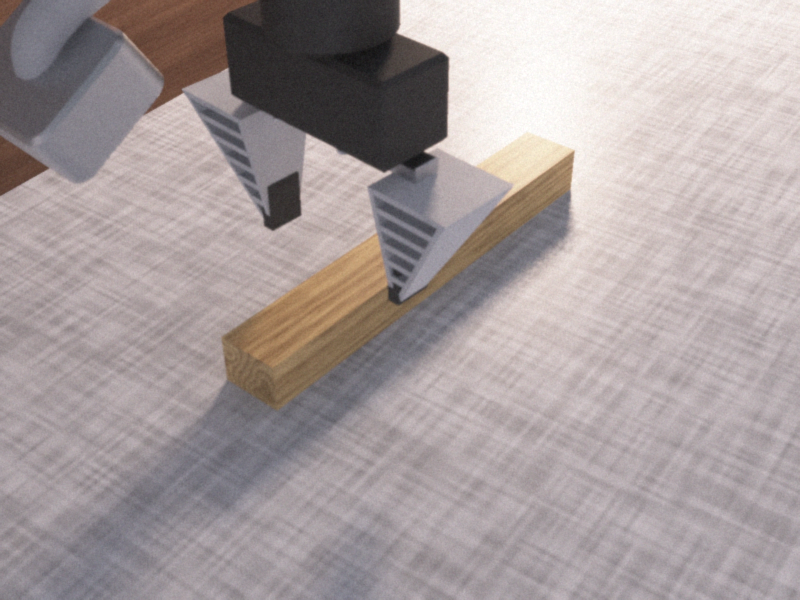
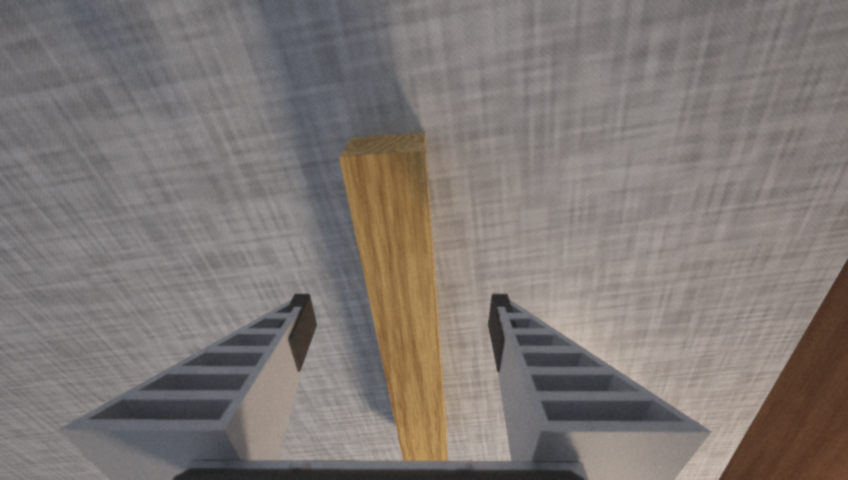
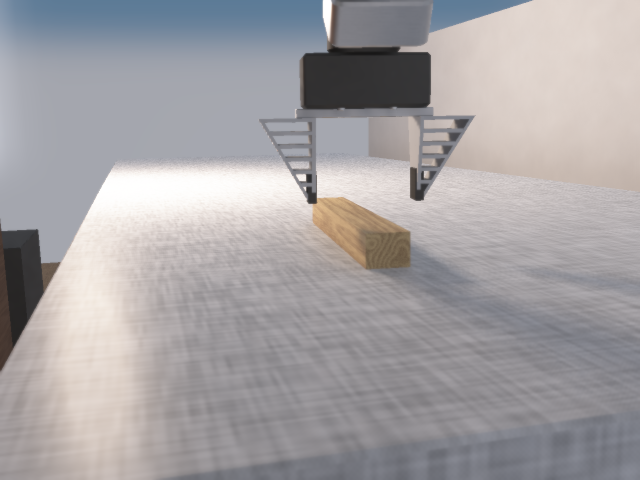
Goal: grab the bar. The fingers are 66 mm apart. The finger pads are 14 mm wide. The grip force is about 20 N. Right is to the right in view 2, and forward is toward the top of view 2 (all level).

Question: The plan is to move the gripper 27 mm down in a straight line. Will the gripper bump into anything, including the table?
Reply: No.
